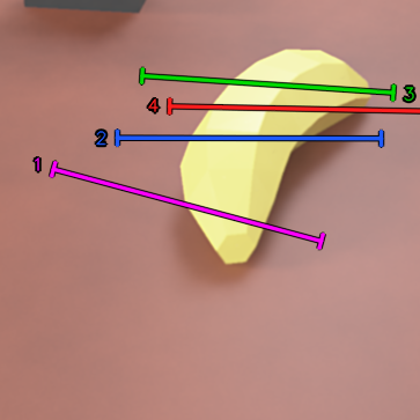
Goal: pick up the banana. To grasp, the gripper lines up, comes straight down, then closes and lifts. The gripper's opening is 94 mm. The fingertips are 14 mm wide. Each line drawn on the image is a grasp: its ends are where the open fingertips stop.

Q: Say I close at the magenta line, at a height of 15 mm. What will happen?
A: It slips out of the fingers as they lift.
